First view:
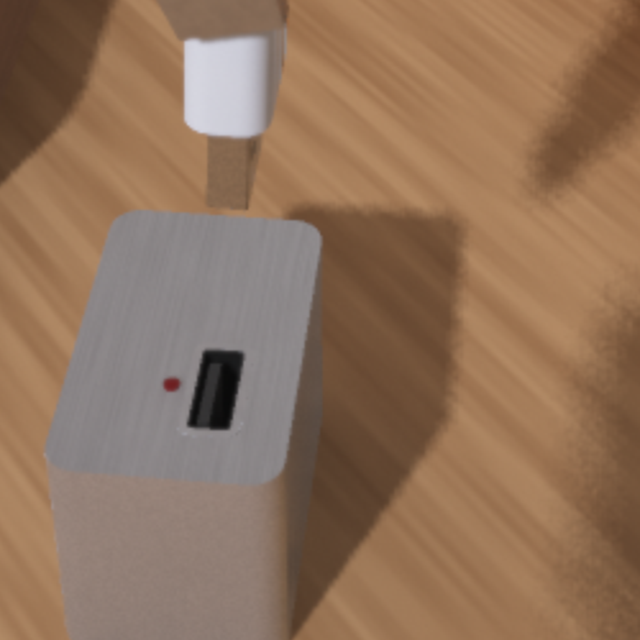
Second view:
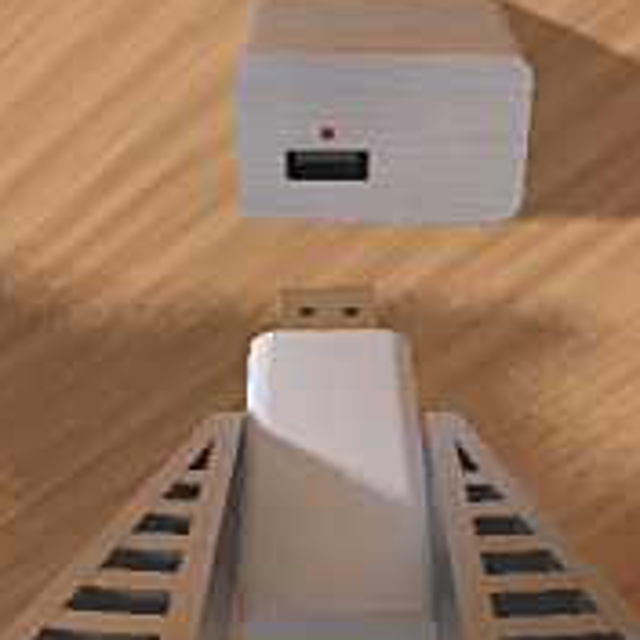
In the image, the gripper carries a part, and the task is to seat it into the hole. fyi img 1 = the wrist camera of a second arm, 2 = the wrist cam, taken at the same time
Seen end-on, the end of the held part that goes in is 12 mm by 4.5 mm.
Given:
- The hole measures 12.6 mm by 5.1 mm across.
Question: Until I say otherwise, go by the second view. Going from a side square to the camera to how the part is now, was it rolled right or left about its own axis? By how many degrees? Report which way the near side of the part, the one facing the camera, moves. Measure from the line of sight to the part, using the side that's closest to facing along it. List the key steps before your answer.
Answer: Across its tip, its midline runs from x=281, y=300 to x=375, y=299
Square to the camera, that would run from x=281, y=301 to x=375, y=298
So it's rolled about 1° right
Answer: right, 1°

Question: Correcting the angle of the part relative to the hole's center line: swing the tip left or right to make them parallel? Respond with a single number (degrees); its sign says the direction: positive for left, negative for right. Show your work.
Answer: Tip at x=328, y=299
50 mm back along its center line: x=337, y=611
If it were straight, that would be at x=321, y=598
The difference has a component of 16.7 px right
At about 11.06 px/mm, that's 16.7 / 11.06 = 1.5 mm
Its back end leans asin(1.5 / 50) = 2° that way, so its tip points left
Answer: -2

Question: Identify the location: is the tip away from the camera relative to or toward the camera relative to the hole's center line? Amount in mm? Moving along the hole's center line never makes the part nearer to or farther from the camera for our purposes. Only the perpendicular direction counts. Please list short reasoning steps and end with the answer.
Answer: The second view: tip at x=328, y=299, hole at x=327, y=165
The first view: tip at x=234, y=175, hole at x=216, y=389
Let g be the gap along the axis, d the offset away from the second view's camera, and s the offset to the right in the second view
s ≈ 0.6 mm
In the second view it looks 17.2 mm out along the axis: 0.44 g + 0.9 d = 17.2
In the first view it looks 22.6 mm out along the axis: 0.69 g - 0.15 d + 0.71 s = 22.6
Solving: g = 32.8 mm, d = 3.1 mm
Answer: away, 3.1 mm

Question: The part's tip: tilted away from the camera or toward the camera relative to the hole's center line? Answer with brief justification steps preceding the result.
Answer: If it were straight, the part would be seen about 33° from end-on
It's seen about 35° from end-on
Its back end leans 35 - 33 = 2° away from the camera, so its tip points toward the camera
Answer: toward
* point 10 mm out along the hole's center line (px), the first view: x=213, y=327
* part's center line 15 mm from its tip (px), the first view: x=236, y=63
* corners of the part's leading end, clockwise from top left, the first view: x=222, y=139, x=262, y=143, x=248, y=212, x=206, y=208
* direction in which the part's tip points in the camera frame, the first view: [-0.05, 0.84, 0.54]
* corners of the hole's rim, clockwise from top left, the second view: x=285, y=149, x=369, y=150, x=368, y=180, x=285, y=179
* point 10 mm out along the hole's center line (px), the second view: x=326, y=195
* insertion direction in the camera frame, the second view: [0.03, -0.42, 0.91]
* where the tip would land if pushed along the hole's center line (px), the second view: x=330, y=182
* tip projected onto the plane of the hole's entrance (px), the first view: x=242, y=387

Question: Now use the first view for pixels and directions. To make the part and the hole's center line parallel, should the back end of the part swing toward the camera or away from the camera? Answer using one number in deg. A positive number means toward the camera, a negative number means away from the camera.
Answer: 1
